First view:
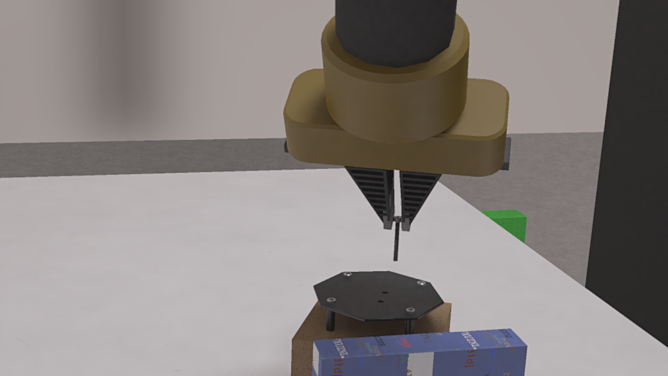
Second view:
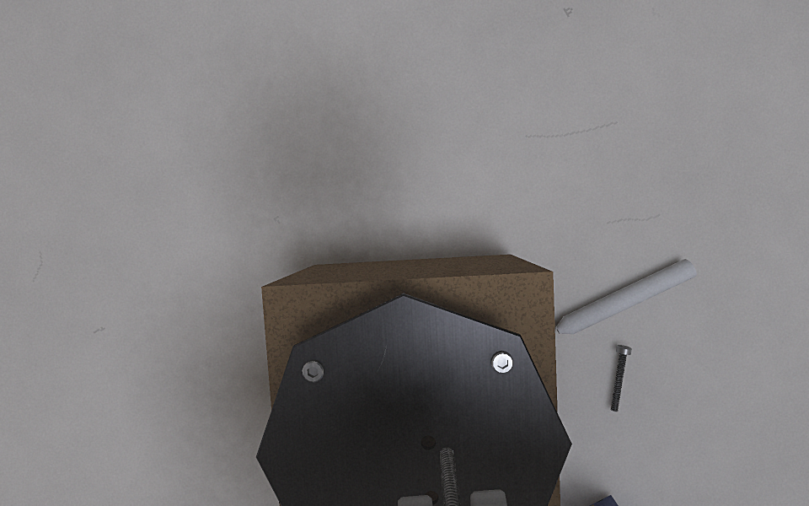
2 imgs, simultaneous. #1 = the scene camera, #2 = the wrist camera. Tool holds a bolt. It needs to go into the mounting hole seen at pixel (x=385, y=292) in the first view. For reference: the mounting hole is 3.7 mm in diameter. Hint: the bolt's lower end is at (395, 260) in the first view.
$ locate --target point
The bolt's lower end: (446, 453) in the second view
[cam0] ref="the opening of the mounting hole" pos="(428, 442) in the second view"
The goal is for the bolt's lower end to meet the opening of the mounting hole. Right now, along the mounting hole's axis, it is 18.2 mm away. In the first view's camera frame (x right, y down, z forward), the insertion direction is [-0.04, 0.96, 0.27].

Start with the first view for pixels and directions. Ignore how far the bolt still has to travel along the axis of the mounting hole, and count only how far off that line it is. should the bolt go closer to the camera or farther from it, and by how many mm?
closer to the camera, 6.0 mm
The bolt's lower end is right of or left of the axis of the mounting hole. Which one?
right
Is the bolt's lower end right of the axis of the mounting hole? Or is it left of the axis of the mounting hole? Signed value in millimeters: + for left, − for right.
-5.0
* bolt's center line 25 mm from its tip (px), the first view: (397, 220)
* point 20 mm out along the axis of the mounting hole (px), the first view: (386, 260)
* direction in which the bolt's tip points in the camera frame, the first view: [-0.04, 0.96, 0.27]
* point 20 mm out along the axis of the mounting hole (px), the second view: (429, 490)
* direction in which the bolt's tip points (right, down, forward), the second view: [0.02, -0.08, 1.00]
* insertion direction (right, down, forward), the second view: [0.02, -0.08, 1.00]
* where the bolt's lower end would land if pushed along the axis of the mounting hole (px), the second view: (443, 415)
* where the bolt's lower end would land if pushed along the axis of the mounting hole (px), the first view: (393, 289)
